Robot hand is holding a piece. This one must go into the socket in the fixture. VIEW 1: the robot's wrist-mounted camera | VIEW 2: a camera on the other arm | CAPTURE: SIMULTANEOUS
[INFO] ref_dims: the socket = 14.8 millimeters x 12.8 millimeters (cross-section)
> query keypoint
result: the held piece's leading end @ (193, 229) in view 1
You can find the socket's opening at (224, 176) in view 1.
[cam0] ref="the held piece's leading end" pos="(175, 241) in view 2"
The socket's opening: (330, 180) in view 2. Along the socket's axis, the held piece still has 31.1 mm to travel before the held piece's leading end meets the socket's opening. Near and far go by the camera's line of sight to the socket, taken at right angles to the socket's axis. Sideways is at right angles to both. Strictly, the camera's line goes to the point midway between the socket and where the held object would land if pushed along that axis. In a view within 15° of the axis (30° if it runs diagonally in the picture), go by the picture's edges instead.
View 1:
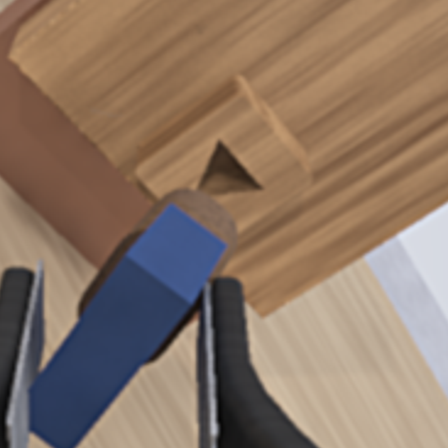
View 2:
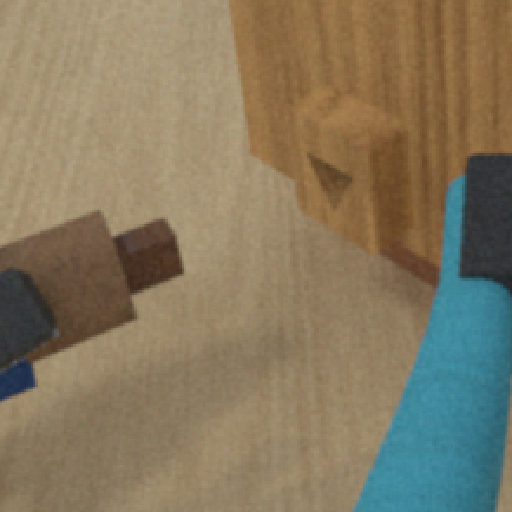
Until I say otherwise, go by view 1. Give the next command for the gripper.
Tilt the piece's rear end 14° right and 14° away from the camera, pivoting on its tip. Twist it 18° clockwise, as seen from its rear end. Move the piece 0.64 cm right and 0.76 cm away from the camera. Then guide it straight in.

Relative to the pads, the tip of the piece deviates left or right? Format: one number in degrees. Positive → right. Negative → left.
16
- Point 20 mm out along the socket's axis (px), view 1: (230, 229)
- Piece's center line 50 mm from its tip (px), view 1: (95, 362)
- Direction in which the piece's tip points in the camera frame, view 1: [0.27, -0.36, 0.89]
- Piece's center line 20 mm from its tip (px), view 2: (69, 283)
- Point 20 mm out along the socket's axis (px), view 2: (252, 229)
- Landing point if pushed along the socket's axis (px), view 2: (299, 166)
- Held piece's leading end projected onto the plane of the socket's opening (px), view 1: (190, 144)

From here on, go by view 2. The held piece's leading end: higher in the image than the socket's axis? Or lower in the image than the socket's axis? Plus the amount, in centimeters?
Higher, 0.59 cm

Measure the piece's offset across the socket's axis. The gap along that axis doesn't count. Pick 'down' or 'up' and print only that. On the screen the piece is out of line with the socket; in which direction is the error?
up
